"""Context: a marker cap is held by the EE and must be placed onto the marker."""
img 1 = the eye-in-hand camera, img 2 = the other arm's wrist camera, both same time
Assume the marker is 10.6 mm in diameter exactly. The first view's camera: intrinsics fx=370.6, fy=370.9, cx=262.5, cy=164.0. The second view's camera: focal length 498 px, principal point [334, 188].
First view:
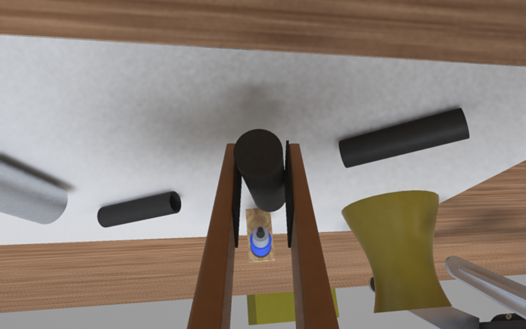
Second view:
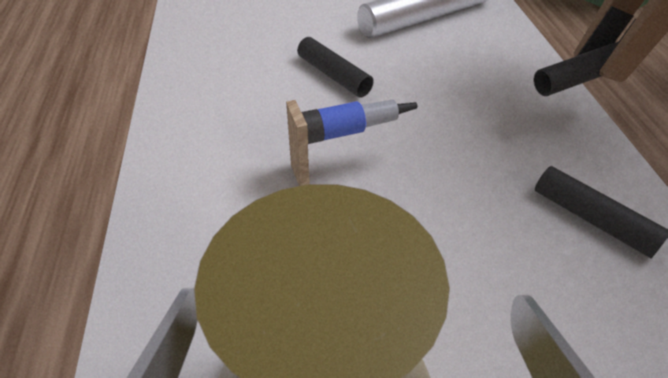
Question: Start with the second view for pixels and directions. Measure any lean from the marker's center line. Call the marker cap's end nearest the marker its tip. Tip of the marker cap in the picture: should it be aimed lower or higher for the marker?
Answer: higher
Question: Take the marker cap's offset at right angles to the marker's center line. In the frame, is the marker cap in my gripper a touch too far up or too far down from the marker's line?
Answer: down
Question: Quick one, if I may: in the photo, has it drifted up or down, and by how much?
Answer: Down, 2 mm
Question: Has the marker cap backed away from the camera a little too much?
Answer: No
